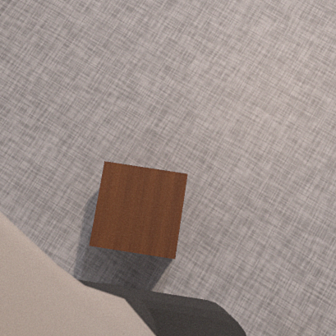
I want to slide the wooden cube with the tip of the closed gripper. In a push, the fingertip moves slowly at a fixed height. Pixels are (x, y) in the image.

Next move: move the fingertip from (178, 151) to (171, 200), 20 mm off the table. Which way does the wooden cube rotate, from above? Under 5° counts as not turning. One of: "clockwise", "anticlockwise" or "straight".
clockwise
